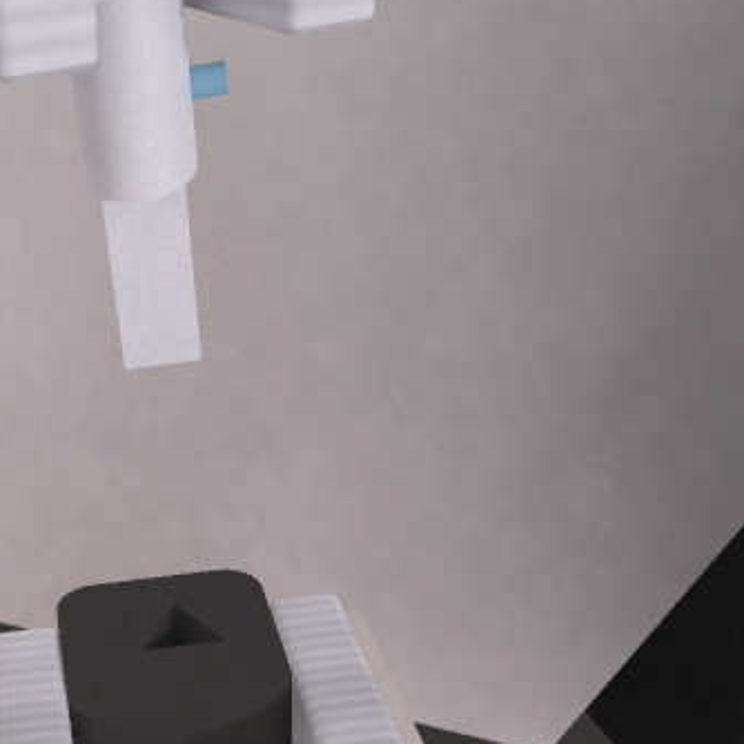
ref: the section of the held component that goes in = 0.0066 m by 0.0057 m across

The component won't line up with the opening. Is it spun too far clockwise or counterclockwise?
It's spun 5° too far clockwise.
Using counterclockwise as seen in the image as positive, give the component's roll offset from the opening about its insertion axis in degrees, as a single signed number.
-5
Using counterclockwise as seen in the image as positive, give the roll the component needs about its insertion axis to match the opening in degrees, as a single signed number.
5
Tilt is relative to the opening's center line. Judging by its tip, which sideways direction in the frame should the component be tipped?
Left
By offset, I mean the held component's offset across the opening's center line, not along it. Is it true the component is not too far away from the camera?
No
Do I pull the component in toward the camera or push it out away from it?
Pull it in toward the camera, 3 mm.
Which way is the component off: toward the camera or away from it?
Away from the camera, 3 mm.
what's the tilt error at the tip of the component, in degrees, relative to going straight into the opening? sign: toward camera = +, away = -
-4°
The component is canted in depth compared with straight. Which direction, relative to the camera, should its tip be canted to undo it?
Toward the camera
